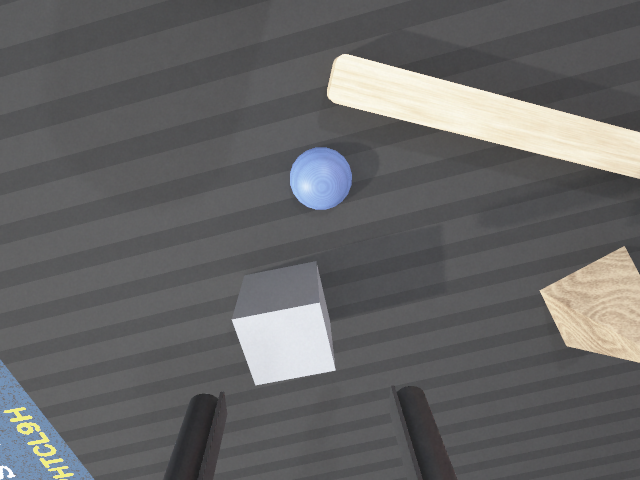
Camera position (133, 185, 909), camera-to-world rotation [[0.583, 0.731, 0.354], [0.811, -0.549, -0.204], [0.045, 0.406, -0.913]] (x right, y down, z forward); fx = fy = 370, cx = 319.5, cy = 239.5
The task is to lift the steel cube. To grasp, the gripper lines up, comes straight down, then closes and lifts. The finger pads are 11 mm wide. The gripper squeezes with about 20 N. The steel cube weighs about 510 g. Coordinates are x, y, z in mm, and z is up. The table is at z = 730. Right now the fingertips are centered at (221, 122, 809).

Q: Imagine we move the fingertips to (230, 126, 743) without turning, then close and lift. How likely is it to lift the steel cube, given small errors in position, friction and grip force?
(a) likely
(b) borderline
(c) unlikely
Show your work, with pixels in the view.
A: Open fingertips: (265, 309) and (377, 306)
Their height above the table: 13 mm
Way in: a finger hits the steel cube at (239, 341).
Answer: c

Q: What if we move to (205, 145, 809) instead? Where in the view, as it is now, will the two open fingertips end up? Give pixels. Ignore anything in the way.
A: (245, 342) and (422, 336)

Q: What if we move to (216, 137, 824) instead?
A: (242, 408) and (431, 401)

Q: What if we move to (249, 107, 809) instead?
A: (243, 459) and (392, 453)

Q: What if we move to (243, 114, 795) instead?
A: (252, 415) and (392, 410)
